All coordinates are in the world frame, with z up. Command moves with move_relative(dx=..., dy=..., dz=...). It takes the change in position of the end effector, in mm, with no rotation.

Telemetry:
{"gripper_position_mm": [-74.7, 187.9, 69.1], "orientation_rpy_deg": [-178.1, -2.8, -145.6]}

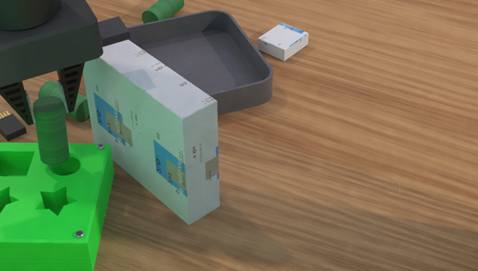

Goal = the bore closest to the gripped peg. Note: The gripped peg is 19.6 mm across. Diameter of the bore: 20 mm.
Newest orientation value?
[-178.1, -2.8, -145.6]
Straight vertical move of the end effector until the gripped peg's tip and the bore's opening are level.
move_relative(dx=0.0, dy=0.0, dz=-6.9)
